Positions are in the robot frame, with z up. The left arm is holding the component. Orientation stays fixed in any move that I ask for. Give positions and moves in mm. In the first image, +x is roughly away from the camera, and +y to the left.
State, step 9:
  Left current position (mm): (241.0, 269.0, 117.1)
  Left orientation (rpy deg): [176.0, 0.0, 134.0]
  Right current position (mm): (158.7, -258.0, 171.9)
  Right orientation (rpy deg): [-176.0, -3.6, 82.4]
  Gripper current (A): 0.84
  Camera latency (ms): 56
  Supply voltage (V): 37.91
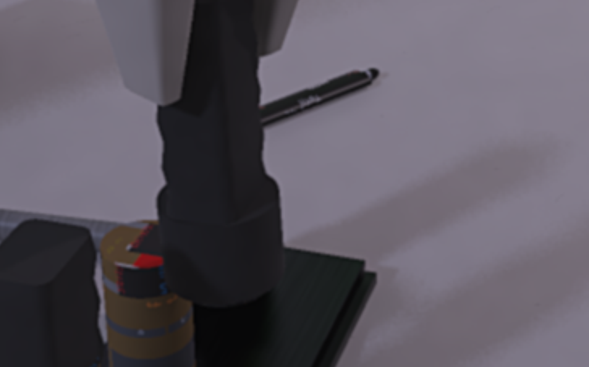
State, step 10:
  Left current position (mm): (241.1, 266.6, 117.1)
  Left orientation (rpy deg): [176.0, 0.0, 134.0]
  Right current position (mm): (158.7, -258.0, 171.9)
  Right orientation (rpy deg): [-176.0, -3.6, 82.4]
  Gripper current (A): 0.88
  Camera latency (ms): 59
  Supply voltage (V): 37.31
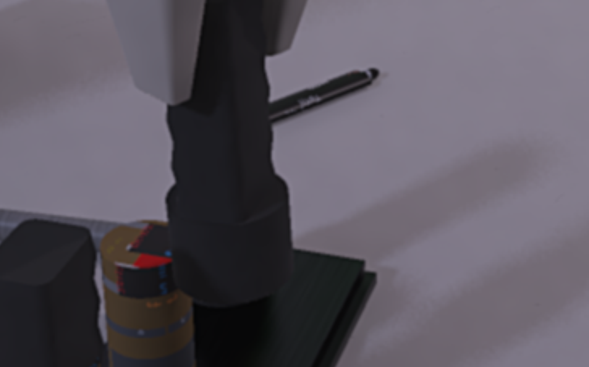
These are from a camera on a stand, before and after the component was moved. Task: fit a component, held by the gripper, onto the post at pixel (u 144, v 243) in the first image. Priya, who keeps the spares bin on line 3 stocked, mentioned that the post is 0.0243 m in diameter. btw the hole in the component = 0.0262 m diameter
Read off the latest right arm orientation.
[-176.0, -3.6, 82.4]
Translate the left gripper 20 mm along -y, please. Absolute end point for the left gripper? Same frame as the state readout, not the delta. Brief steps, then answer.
Now at (241.1, 266.6, 117.1)
Move by (0.0, -20.0, 0.0)
x: 241.1 + 0.0 = 241.1
y: 266.6 - 20.0 = 246.6
z: 117.1 + 0.0 = 117.1
Final answer: (241.1, 246.6, 117.1)
